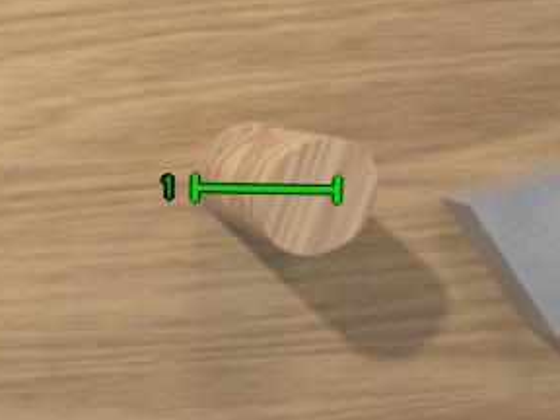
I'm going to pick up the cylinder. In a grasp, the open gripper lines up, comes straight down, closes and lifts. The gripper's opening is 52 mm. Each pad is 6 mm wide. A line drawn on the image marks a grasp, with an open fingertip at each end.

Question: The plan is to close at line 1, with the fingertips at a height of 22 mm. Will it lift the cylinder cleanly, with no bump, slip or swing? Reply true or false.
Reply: true
